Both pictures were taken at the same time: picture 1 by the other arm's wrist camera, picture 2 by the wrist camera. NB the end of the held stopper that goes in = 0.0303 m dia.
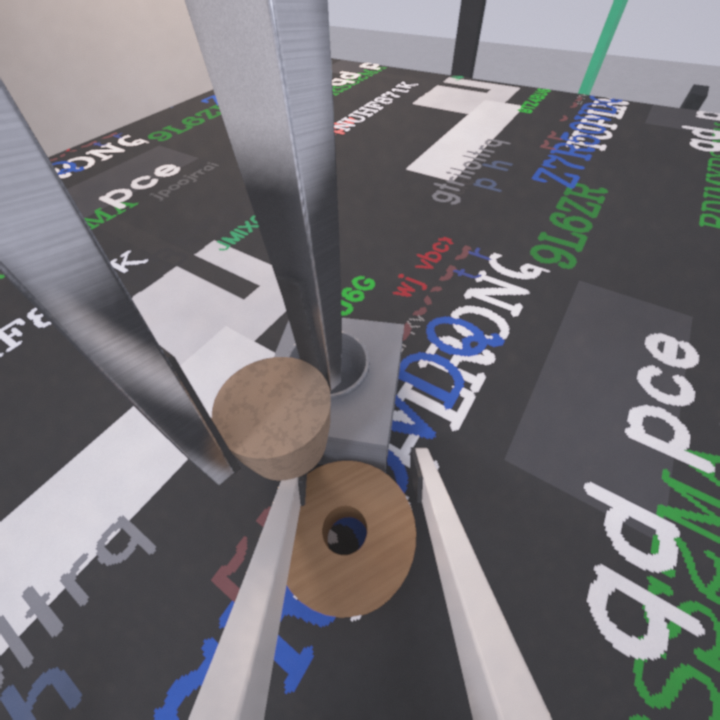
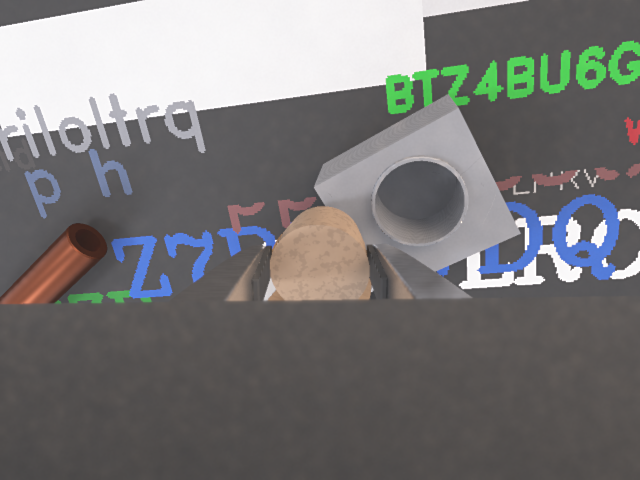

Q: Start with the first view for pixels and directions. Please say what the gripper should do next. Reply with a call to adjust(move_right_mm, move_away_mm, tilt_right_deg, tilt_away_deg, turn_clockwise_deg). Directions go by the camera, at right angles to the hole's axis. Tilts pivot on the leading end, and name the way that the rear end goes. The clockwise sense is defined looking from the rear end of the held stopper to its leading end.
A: adjust(21.7, 28.6, -2, -1, 0)
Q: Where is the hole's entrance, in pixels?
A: (327, 360)
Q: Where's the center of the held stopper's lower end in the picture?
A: (286, 440)
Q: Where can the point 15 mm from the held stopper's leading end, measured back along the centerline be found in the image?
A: (277, 417)
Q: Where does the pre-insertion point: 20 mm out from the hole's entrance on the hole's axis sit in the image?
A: (320, 326)
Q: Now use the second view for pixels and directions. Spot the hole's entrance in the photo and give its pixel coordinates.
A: (419, 203)
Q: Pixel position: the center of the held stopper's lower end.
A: (324, 240)
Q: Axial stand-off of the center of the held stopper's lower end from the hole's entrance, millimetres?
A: 3.1 mm
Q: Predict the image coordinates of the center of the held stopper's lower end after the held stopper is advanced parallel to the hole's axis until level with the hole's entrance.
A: (325, 236)
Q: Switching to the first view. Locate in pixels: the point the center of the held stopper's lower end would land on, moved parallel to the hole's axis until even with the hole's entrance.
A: (288, 443)
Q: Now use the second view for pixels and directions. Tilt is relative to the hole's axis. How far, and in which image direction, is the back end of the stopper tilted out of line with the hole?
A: 3° to the right
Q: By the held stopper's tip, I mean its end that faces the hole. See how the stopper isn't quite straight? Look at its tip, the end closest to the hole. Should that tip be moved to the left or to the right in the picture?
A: Right
